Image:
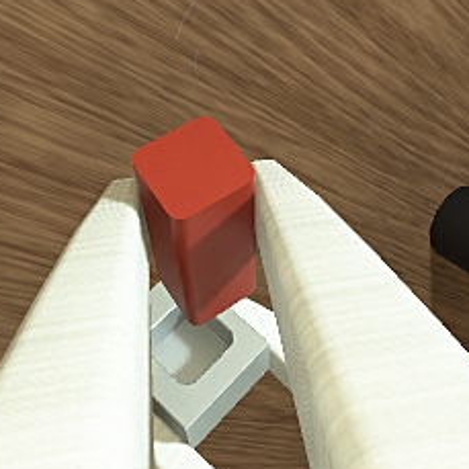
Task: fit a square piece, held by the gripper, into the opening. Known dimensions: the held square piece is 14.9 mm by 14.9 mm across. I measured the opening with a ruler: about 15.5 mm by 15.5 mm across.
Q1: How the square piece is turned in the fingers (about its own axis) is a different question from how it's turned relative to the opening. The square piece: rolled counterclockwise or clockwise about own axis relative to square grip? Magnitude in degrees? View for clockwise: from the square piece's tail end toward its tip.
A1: Counterclockwise, 25.3°

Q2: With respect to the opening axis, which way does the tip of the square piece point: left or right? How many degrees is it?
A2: 0.0°

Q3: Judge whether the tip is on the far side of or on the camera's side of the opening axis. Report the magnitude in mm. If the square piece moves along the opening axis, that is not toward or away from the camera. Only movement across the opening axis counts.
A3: Camera's side, 2.0 mm

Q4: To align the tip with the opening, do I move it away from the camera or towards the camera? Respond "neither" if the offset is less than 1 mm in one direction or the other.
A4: Away

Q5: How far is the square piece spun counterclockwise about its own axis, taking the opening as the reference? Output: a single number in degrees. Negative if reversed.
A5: -12.6

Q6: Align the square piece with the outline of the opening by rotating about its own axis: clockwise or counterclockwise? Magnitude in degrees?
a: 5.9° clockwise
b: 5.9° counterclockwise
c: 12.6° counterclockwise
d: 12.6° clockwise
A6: c

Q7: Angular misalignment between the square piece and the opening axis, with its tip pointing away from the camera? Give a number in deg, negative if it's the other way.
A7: 0.0
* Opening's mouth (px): (187, 339)
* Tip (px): (206, 278)
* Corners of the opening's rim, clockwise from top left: (138, 341), (189, 293), (237, 337), (186, 389)
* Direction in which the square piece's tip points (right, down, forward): [-0.02, 0.62, 0.78]
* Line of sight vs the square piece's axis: 26.3°
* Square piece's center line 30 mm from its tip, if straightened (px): (196, 194)
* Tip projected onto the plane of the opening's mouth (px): (214, 343)
